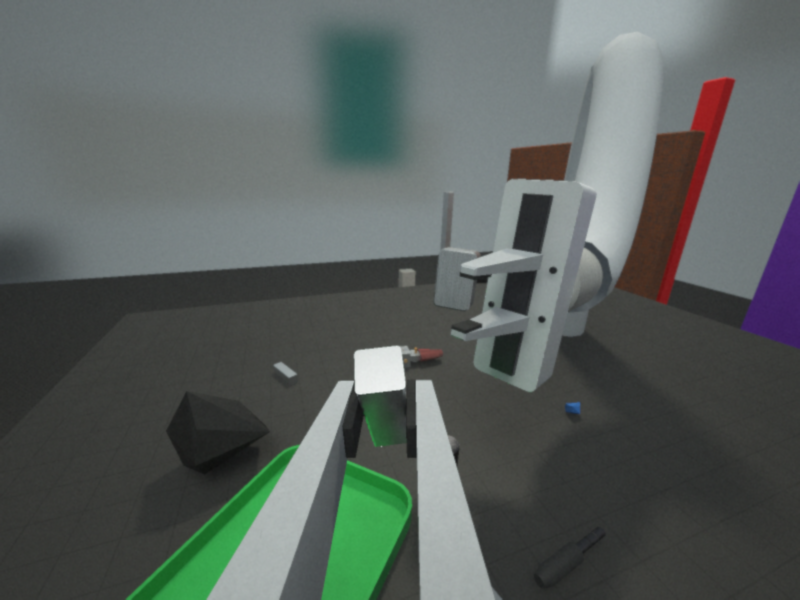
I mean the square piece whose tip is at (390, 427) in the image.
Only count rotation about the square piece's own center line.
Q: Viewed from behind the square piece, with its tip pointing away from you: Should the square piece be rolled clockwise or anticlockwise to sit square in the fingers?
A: clockwise
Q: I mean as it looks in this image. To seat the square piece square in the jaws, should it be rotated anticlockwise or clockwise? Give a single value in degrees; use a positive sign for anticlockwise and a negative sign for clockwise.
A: -6.6
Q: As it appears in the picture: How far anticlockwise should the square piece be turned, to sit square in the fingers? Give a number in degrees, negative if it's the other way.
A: -6.6
